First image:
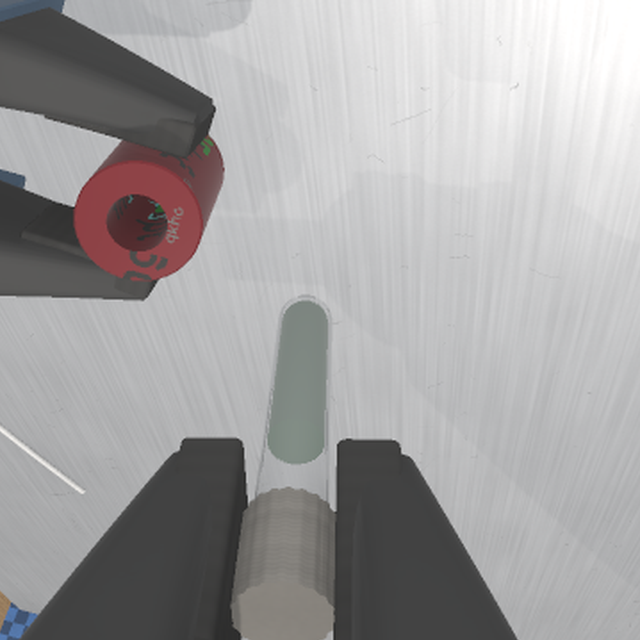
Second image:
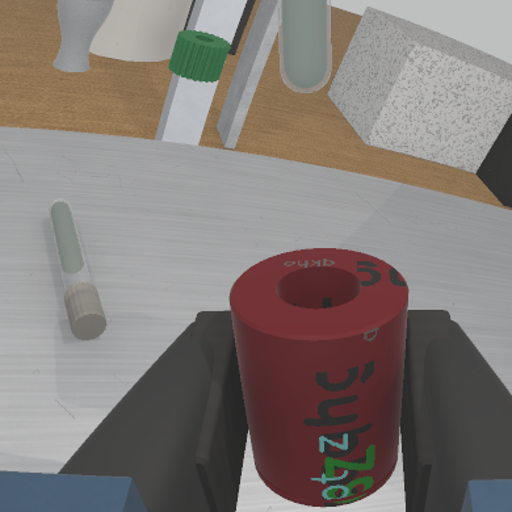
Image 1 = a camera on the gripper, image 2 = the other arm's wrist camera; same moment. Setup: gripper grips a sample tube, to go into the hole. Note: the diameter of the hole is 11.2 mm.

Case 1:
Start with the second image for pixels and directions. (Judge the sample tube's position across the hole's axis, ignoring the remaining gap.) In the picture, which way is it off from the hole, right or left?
left
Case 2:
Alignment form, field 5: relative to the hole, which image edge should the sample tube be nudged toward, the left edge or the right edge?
Right edge
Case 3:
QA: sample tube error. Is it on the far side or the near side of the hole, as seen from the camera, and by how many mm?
Far side, 32 mm
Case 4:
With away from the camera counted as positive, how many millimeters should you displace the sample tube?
-32 mm
